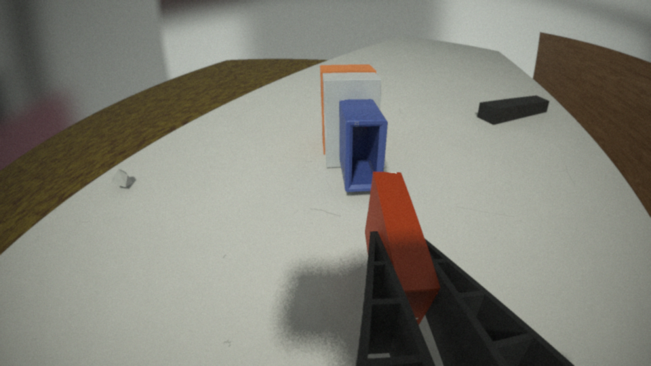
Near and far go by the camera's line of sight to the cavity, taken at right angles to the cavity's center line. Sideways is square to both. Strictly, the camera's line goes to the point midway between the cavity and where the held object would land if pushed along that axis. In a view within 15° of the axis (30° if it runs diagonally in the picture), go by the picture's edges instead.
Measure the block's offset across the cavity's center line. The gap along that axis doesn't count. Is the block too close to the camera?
No.
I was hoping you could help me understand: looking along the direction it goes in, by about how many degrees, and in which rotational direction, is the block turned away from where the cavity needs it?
2° clockwise
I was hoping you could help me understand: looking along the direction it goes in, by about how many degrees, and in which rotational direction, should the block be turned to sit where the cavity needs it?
2° counterclockwise
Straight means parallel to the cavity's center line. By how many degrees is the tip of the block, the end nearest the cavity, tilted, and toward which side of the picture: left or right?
3° to the right
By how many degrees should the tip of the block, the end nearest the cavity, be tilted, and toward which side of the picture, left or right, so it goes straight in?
3° to the left
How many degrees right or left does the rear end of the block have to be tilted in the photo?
3° right.
